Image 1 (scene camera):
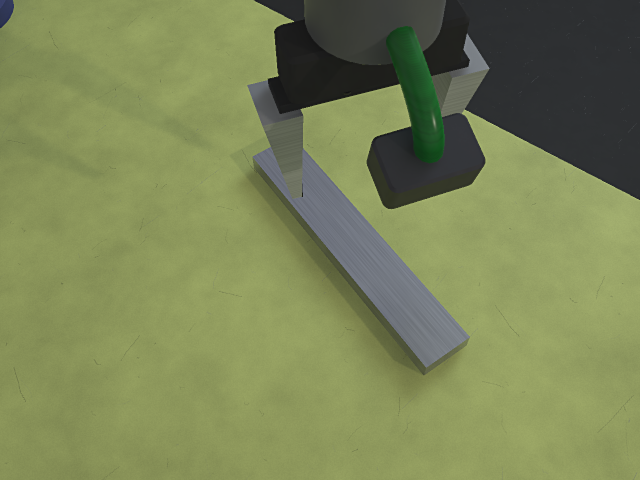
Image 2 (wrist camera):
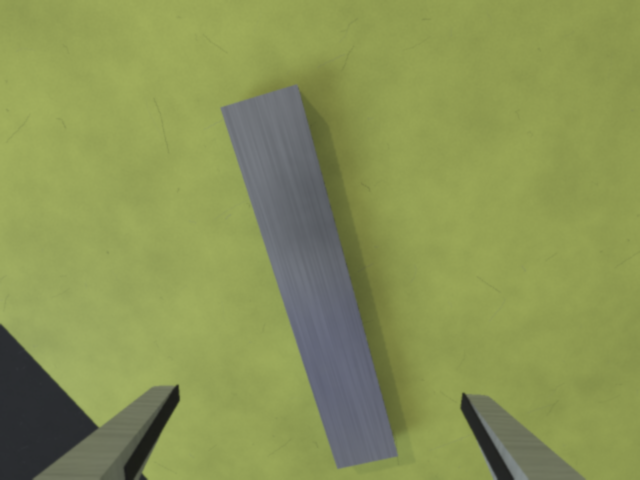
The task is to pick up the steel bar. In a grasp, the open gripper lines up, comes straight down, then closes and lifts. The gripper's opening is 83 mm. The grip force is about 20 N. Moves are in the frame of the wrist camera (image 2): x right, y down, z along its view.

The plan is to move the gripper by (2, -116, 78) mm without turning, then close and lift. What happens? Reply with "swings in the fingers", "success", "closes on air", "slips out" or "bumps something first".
bumps something first

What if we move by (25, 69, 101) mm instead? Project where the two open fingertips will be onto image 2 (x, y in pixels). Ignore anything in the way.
(292, 436) and (435, 440)

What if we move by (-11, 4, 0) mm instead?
(141, 404) and (422, 412)

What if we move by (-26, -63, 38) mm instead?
(153, 196) and (358, 200)

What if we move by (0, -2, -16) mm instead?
(153, 410) and (487, 420)

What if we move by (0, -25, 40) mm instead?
(218, 287) and (421, 293)

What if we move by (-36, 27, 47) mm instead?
(139, 409) and (333, 414)

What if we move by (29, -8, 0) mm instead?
(278, 366) and (560, 374)

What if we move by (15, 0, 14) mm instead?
(241, 374) and (490, 381)
